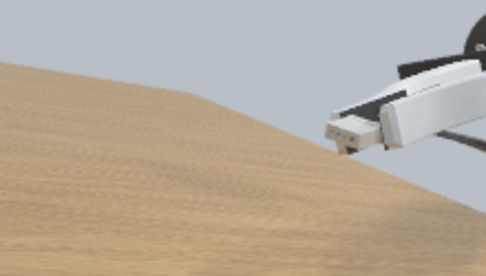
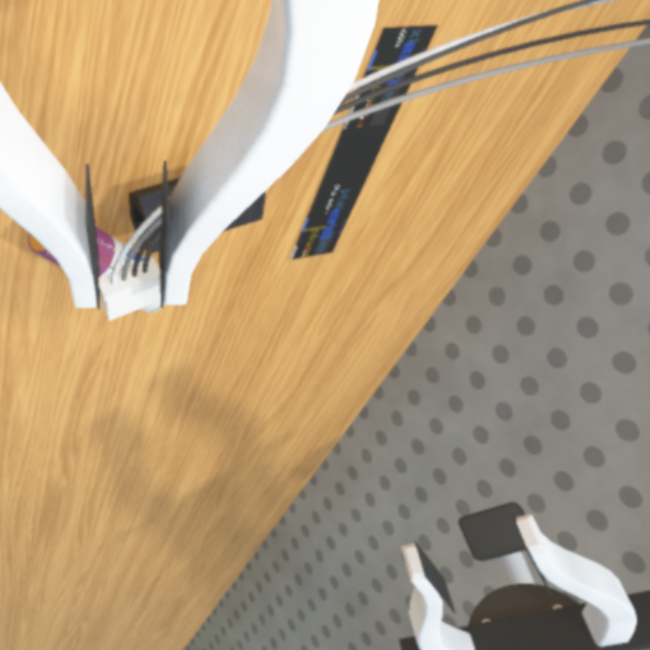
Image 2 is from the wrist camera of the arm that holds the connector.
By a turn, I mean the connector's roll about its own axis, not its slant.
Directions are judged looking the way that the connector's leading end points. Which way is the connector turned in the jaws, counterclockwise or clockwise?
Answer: counterclockwise
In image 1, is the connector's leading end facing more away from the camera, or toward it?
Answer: toward
